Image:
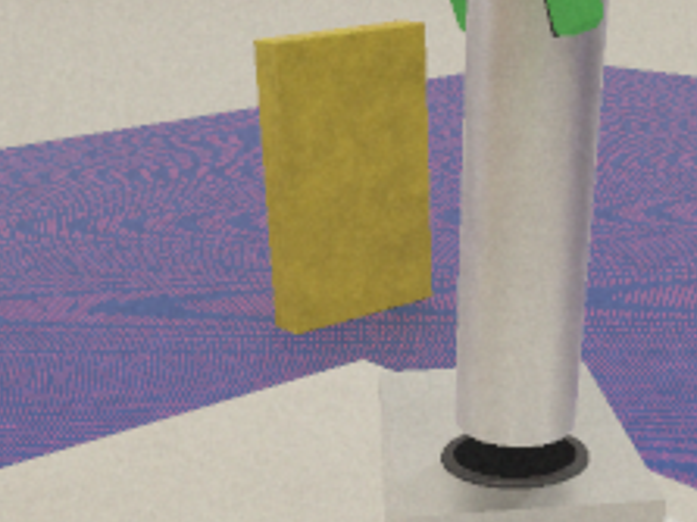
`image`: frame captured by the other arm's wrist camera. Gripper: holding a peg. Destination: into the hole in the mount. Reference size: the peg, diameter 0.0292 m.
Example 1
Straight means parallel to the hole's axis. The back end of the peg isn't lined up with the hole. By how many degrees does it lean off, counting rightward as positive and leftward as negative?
+2.7°
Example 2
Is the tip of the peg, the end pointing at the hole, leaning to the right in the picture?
No
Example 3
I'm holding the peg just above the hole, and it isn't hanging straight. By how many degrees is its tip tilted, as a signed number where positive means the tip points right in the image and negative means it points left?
-2.7°
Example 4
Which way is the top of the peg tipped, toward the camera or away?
toward
